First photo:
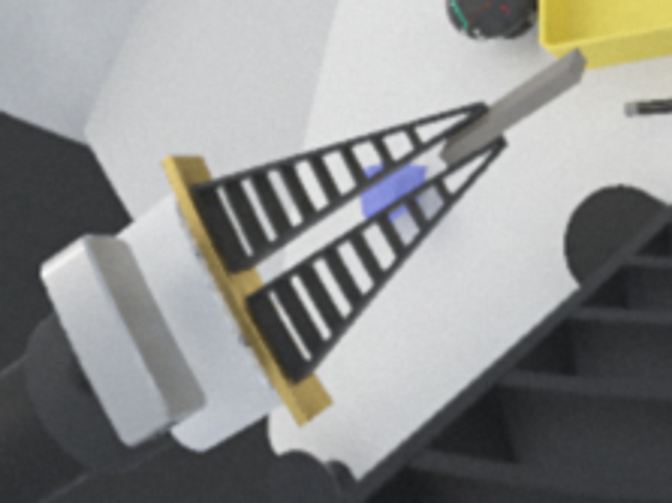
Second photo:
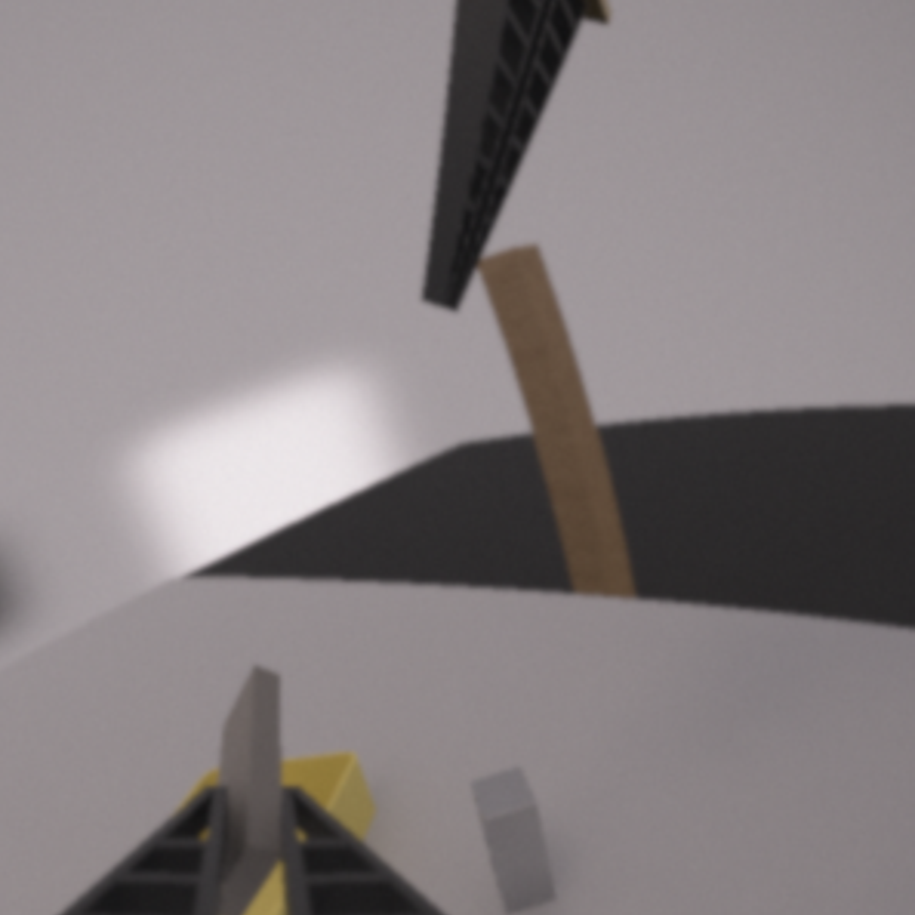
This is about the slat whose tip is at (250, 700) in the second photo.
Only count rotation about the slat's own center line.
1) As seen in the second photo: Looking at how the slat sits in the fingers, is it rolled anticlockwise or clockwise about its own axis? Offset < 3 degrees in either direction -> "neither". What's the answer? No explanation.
Clockwise
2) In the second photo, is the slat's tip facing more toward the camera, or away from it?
Away
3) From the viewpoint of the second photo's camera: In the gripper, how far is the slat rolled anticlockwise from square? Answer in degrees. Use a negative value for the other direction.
-24.0
